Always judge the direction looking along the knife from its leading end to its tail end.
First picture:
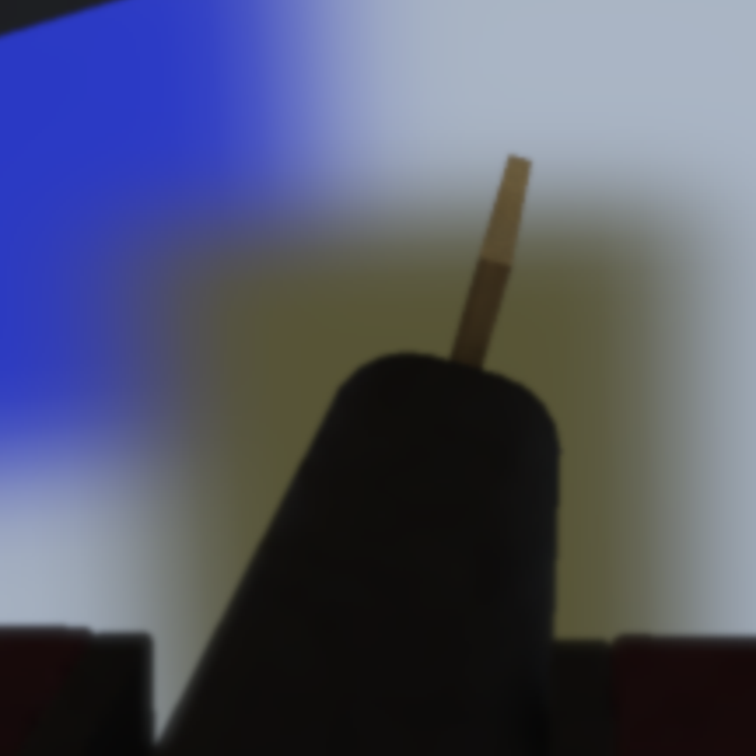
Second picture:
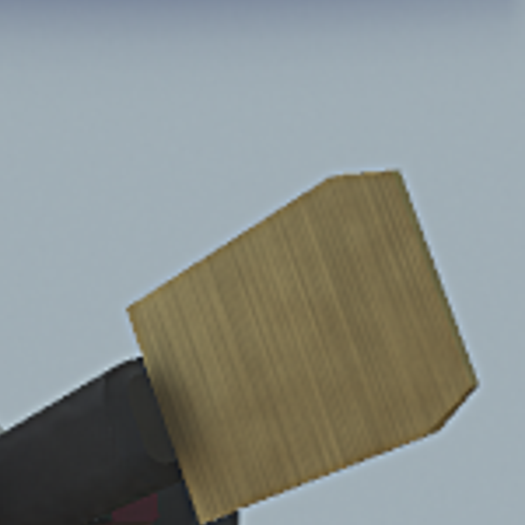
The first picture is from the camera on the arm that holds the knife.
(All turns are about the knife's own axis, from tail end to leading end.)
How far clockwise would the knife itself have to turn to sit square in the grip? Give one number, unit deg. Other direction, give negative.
15
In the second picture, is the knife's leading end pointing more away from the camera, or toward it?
toward
